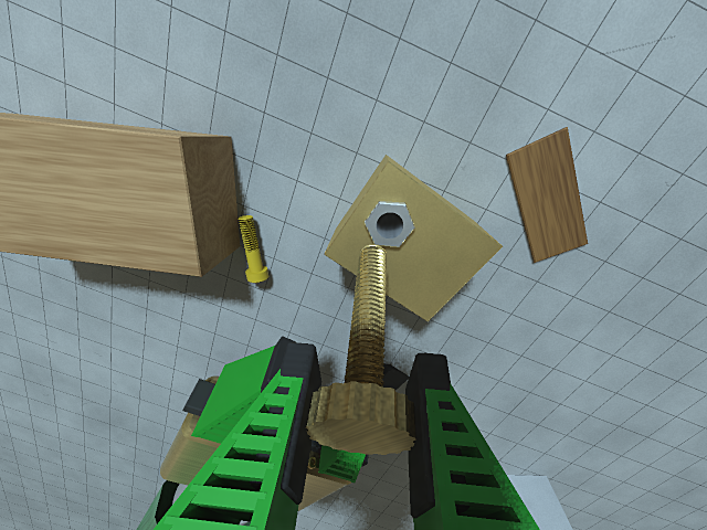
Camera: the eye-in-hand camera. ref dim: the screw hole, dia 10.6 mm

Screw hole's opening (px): (389, 225)
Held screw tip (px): (372, 254)
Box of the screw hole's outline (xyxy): [376, 212, 403, 238]
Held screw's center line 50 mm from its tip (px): (363, 390)
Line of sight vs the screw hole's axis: 16°
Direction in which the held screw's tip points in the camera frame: [0.10, -0.71, 0.70]
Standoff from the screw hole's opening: 13.3 mm
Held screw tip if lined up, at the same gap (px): (391, 236)
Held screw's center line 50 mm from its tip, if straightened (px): (368, 342)
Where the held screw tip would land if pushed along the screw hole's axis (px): (373, 242)
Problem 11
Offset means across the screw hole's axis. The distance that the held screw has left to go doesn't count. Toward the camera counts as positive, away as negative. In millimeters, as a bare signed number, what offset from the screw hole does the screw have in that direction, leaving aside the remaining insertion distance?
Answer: -6.4
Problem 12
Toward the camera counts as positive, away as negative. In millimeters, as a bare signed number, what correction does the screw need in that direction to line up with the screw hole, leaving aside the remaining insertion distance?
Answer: 6.4
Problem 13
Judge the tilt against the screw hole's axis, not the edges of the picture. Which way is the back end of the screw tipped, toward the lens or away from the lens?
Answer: Away from the lens
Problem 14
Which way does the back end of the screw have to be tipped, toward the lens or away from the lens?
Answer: Toward the lens
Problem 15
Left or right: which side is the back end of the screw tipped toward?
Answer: Left
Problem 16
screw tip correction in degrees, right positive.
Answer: -2
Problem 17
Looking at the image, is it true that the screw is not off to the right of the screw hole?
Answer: Yes
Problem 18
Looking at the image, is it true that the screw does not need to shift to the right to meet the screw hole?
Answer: No
